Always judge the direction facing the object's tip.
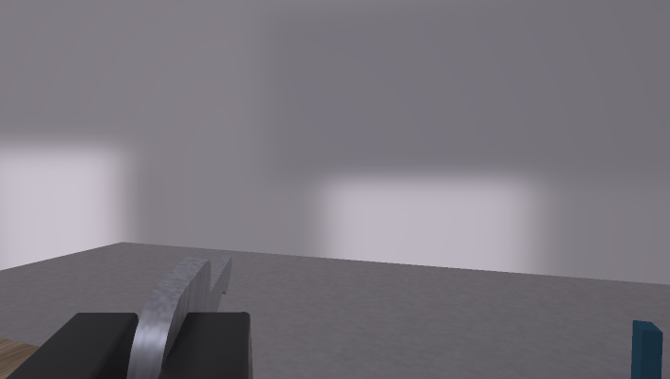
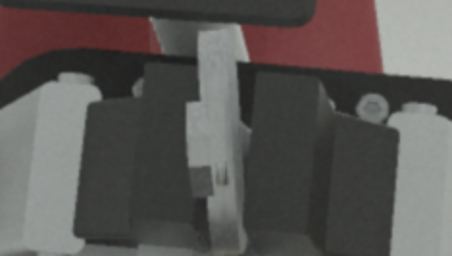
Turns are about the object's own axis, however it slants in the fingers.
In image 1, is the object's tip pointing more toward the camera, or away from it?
away
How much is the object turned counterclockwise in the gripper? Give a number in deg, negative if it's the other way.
+9
